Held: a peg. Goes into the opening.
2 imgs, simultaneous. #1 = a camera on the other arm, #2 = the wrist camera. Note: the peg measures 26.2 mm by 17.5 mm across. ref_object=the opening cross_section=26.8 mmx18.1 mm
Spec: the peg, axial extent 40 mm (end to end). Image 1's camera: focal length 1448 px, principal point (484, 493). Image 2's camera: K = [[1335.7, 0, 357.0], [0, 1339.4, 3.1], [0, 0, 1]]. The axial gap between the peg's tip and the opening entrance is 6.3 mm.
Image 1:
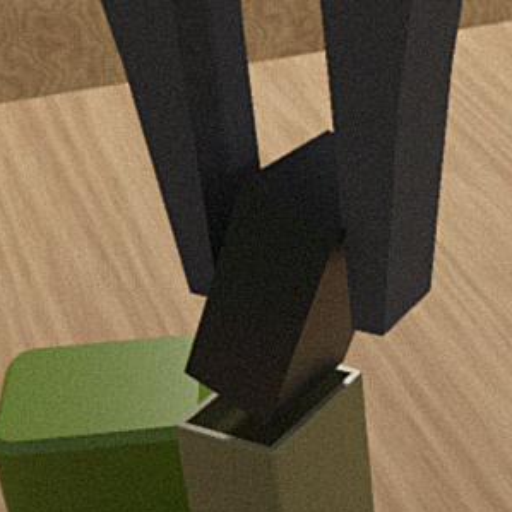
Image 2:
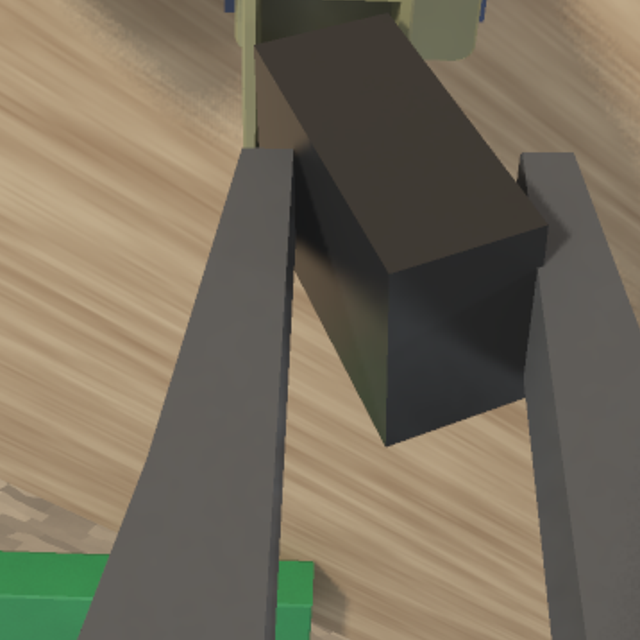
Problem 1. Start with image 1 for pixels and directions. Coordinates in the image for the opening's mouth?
(270, 397)
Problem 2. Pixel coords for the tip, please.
(266, 367)
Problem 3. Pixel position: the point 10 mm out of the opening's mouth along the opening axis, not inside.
(264, 348)
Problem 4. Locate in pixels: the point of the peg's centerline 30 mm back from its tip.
(314, 231)
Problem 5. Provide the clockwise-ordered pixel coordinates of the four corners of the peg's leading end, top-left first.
(183, 372), (265, 312), (343, 362), (267, 426)
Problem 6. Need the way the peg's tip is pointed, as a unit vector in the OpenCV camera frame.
[-0.36, 0.69, 0.63]
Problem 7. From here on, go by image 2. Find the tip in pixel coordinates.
(323, 113)
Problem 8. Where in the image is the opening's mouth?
(324, 79)
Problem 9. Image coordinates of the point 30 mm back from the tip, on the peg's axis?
(423, 274)
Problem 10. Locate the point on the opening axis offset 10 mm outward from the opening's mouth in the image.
(322, 133)
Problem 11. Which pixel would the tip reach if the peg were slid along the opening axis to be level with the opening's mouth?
(324, 79)
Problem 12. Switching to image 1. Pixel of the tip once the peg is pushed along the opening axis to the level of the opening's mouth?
(270, 397)
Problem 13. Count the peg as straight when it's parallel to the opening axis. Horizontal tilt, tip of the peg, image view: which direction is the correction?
Right
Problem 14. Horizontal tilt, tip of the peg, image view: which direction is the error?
Left
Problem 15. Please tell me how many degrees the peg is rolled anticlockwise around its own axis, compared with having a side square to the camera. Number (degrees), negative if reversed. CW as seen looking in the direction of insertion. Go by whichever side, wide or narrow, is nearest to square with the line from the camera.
-21
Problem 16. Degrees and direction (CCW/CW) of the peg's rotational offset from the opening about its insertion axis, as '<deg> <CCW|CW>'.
2 CCW
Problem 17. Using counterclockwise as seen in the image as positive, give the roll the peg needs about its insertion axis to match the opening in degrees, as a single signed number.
-2
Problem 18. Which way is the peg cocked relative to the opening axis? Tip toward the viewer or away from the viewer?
away
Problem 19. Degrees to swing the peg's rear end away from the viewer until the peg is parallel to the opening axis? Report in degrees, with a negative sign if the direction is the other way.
11
